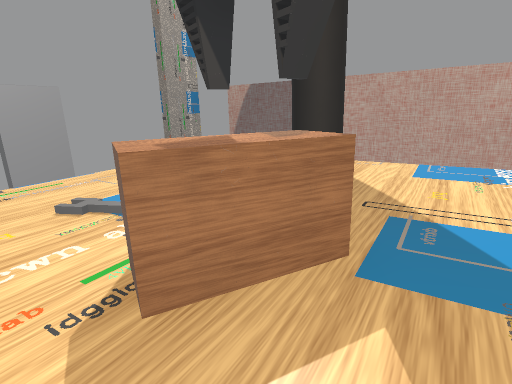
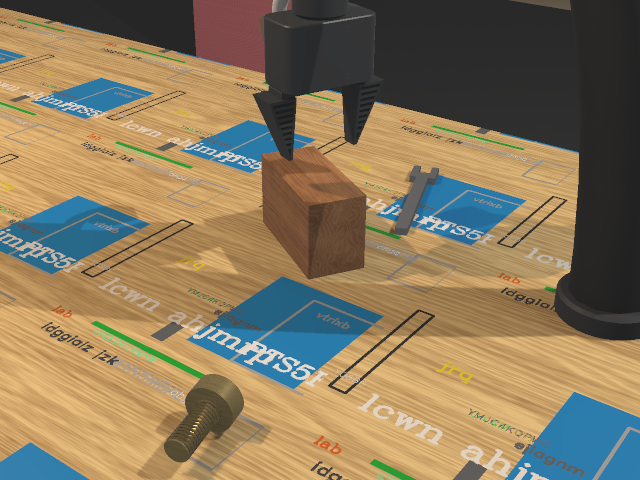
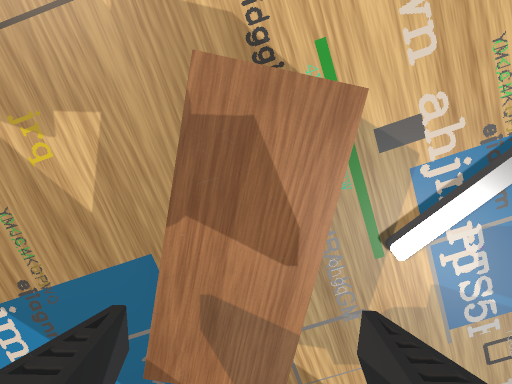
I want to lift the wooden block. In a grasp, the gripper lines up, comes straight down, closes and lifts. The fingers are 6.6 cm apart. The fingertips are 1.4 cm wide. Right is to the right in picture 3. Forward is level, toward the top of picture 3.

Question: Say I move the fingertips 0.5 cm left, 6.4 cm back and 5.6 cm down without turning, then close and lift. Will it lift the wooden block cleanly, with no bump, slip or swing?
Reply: No
